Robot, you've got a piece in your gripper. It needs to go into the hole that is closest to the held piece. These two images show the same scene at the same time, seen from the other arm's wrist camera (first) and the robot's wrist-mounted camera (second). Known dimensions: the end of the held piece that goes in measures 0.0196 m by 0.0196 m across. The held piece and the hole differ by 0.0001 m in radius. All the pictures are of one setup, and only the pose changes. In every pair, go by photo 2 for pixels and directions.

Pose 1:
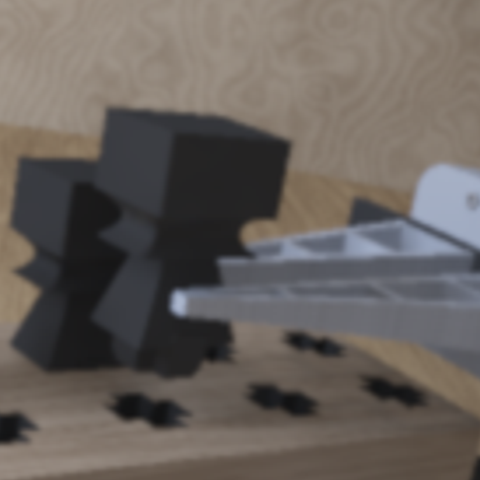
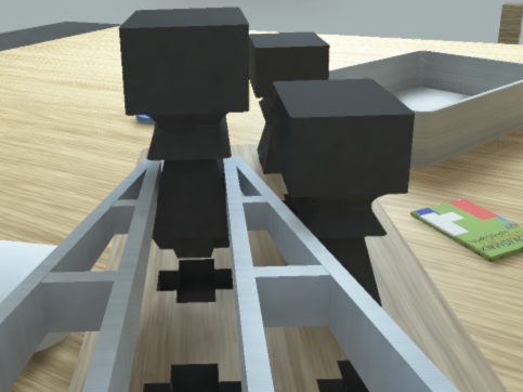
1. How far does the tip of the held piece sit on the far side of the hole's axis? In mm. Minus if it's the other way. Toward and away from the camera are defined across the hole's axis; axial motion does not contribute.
0
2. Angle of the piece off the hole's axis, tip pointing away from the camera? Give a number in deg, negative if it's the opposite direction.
0
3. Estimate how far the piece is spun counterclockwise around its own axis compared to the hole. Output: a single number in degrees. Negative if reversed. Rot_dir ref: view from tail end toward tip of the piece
0
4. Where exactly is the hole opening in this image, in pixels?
(196, 279)
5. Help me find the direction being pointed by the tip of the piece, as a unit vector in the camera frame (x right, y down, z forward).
[0.03, 0.95, 0.31]

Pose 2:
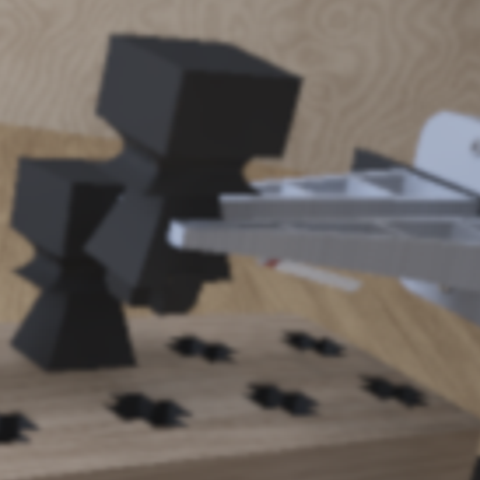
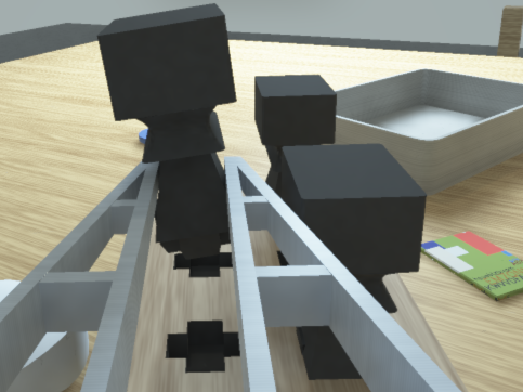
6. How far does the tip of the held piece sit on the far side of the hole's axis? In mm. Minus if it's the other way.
5
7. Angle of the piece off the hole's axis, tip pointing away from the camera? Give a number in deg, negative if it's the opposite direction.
-1
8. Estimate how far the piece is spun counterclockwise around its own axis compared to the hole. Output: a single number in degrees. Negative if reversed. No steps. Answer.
2
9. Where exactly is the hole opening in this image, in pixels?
(205, 344)
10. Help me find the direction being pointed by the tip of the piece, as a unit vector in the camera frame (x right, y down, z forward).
[0.16, 0.94, 0.29]
